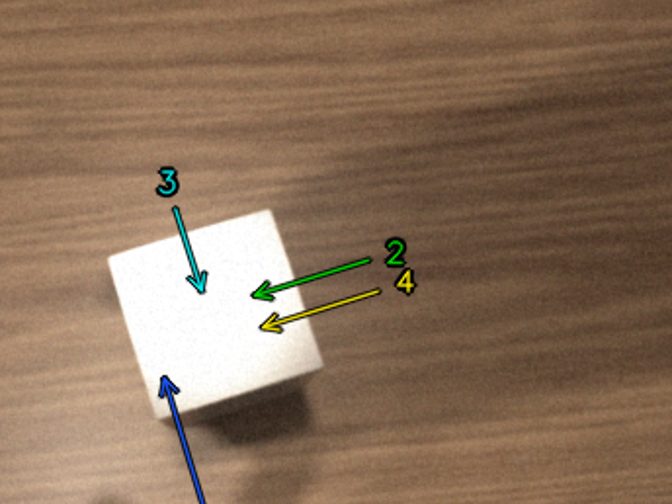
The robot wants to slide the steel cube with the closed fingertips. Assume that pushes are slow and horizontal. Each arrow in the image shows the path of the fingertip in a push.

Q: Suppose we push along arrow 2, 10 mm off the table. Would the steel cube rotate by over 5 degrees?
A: Yes
